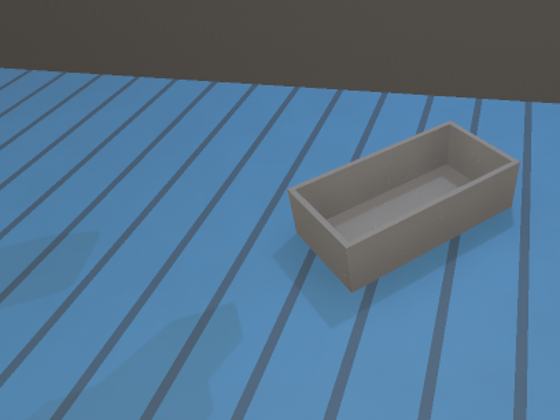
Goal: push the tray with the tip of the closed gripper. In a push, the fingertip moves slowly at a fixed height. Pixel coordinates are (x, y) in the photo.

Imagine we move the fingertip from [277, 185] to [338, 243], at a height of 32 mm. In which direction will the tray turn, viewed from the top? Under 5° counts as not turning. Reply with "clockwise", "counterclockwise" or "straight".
counterclockwise
